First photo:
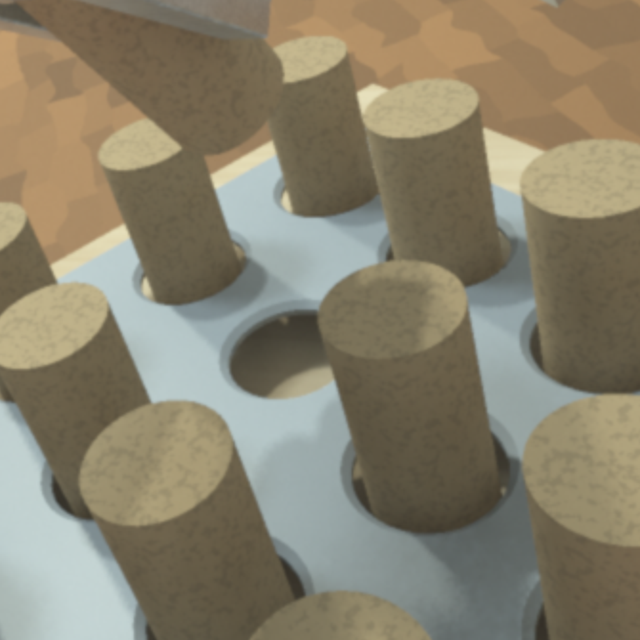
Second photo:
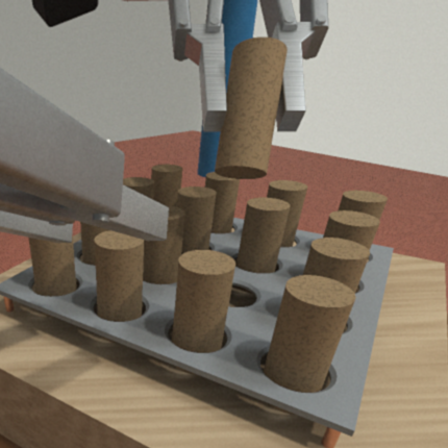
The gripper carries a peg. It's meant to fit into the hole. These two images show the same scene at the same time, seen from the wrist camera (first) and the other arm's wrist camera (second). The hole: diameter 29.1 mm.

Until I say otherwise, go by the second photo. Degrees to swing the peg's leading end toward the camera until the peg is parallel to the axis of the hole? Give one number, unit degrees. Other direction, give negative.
-28
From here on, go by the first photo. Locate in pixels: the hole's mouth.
(288, 347)
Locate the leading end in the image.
(226, 98)
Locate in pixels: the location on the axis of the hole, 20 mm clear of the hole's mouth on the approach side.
(267, 278)
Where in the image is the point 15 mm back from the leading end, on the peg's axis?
(180, 52)
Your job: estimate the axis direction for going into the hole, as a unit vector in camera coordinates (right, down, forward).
[0.29, 0.80, 0.52]
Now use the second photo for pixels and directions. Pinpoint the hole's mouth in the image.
(231, 292)
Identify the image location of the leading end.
(240, 173)
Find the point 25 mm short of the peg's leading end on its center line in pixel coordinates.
(248, 119)
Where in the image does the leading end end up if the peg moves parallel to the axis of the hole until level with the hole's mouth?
(221, 290)
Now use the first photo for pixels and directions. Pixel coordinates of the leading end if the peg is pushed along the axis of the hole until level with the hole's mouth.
(305, 357)
